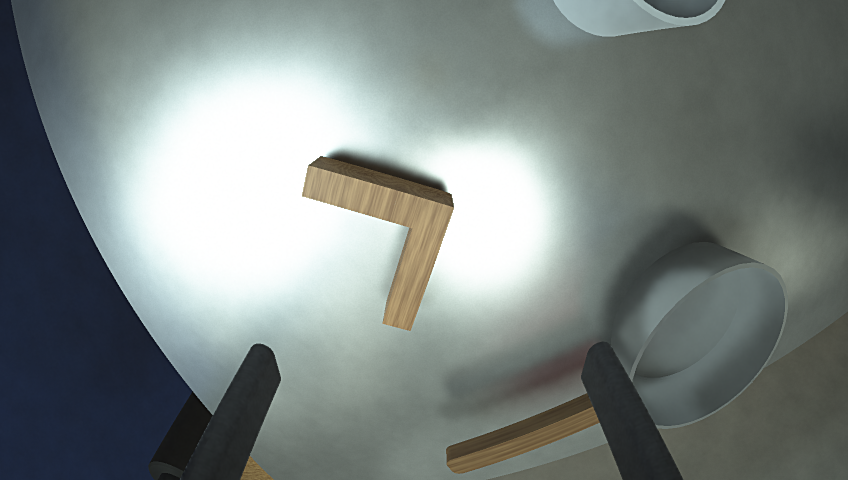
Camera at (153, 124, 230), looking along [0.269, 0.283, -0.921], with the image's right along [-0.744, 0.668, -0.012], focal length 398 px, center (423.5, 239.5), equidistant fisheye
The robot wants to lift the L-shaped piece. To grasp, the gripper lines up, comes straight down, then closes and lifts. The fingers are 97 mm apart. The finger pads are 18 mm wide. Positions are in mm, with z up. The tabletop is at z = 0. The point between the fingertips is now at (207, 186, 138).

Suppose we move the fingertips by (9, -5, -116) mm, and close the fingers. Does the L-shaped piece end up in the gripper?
Yes.
